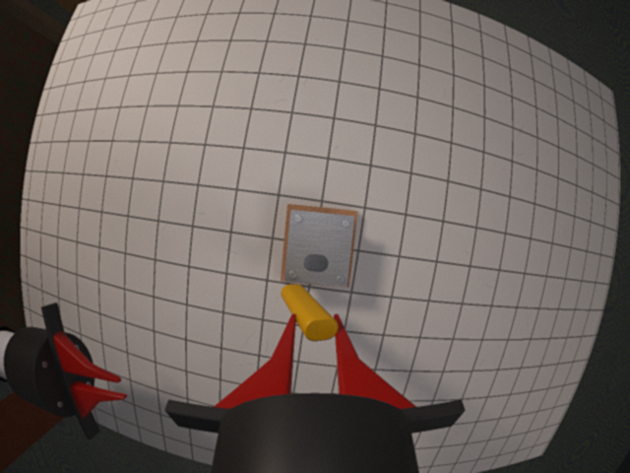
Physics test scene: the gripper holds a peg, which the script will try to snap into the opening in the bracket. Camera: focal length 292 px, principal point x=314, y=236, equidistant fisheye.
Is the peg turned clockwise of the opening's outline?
No.
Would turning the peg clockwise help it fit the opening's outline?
Yes.
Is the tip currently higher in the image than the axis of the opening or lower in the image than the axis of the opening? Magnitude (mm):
lower, 19.3 mm
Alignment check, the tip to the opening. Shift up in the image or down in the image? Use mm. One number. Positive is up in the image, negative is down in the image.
+19.3
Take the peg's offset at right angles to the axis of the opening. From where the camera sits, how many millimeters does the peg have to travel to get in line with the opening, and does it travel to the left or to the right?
16.0 mm, to the right
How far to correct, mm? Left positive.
-16.0 mm
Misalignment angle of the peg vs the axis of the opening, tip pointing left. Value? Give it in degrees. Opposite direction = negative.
+15
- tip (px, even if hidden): x=292, y=292
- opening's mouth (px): x=316, y=263
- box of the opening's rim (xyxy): [303, 254, 328, 272]
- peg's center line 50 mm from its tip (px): x=311, y=316
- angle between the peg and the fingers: 29°
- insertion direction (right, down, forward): [0.00, -0.07, 1.00]
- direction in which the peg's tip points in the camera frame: [-0.27, -0.08, 0.96]
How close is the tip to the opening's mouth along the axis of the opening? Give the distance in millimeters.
Unclear from nearly end-on: probably 4 to 25 mm. A look from the side would help.
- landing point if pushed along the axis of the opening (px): x=293, y=290
